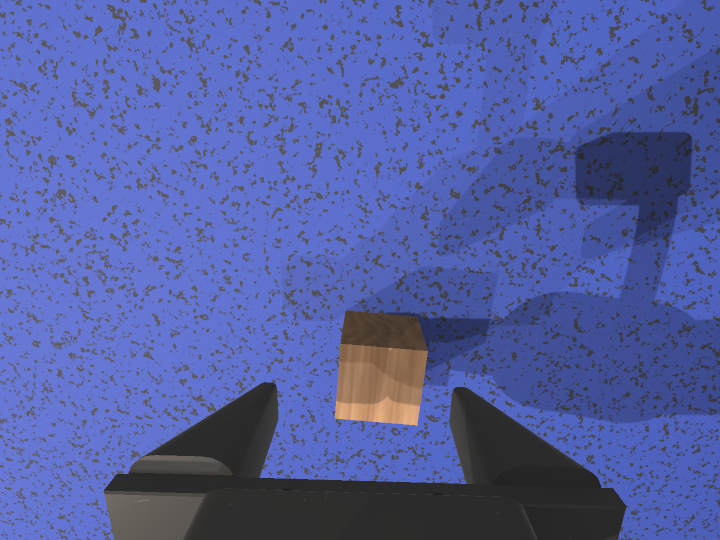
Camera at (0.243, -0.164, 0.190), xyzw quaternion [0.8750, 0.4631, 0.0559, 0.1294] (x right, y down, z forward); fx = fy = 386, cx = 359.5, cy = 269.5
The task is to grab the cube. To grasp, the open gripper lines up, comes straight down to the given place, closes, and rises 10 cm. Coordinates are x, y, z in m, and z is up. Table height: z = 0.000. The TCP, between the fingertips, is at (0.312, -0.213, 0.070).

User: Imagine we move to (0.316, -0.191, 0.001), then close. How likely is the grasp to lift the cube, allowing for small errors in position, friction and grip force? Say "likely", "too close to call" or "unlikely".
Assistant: too close to call

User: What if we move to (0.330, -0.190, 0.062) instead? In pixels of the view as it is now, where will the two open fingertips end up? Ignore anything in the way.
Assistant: (356, 394) and (520, 398)

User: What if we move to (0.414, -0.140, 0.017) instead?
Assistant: (532, 413) and (653, 416)

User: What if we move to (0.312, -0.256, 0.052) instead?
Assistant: (206, 425) and (352, 429)
